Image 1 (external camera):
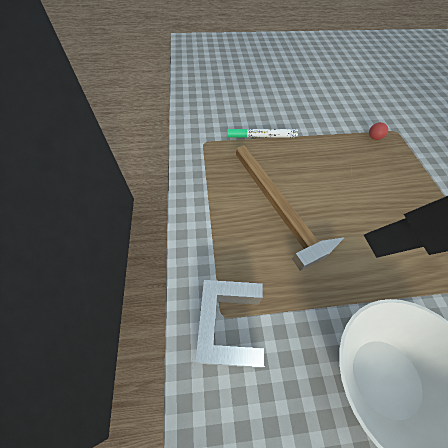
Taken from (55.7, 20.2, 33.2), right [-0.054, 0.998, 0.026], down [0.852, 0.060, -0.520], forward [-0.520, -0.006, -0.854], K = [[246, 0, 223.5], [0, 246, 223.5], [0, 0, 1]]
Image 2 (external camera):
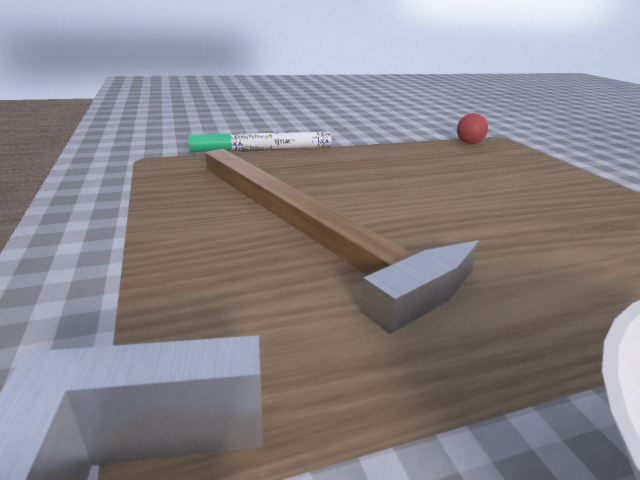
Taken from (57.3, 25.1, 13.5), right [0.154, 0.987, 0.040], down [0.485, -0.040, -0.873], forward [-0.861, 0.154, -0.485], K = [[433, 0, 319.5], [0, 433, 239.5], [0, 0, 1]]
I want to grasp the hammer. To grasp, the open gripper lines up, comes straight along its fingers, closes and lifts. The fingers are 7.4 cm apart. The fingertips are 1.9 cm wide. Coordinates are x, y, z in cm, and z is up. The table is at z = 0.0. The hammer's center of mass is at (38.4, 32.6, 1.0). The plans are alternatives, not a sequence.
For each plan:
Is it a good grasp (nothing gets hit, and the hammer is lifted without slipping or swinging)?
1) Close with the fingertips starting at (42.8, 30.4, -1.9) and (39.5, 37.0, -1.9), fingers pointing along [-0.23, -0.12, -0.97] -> No.
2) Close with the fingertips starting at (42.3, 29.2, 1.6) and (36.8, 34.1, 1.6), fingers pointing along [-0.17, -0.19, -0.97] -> No.
